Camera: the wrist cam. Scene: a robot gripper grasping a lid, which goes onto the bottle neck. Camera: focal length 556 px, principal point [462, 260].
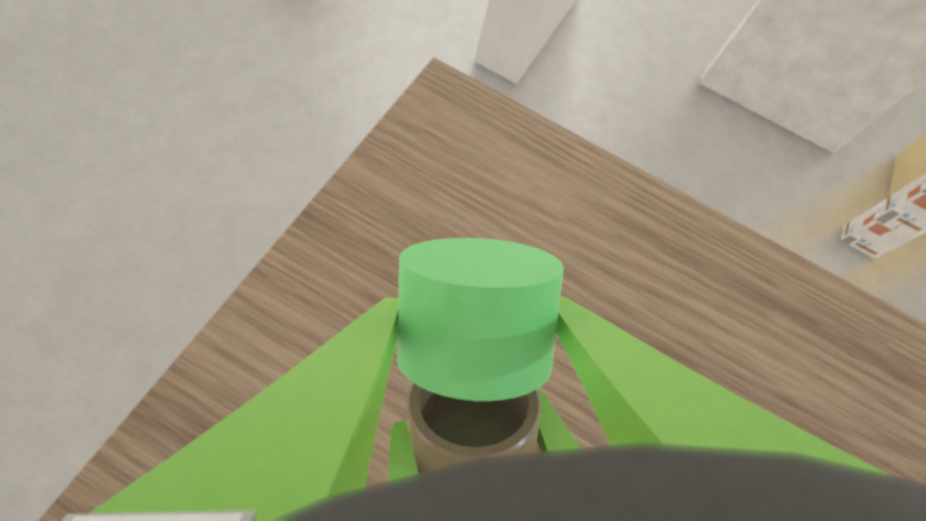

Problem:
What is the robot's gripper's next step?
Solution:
Swing the lid's tail end 20 degrees nearer to the camera, pivoting on its leading end. Shift the lid 6.8 mm nearer to the camera. Then slide it straight on.
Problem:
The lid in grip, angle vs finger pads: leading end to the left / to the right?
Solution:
left
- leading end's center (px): [474, 360]
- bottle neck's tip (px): [473, 399]
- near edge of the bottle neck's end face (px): [472, 456]
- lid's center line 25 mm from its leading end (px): [480, 270]
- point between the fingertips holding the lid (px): [474, 305]
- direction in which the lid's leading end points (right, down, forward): [-0.06, 0.95, 0.30]
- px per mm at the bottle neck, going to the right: 3.8
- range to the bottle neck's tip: 15.1 cm
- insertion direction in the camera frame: [-0.01, 0.80, 0.60]
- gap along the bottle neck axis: 7.5 mm
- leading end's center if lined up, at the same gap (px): [474, 380]
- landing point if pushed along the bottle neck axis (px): [473, 379]
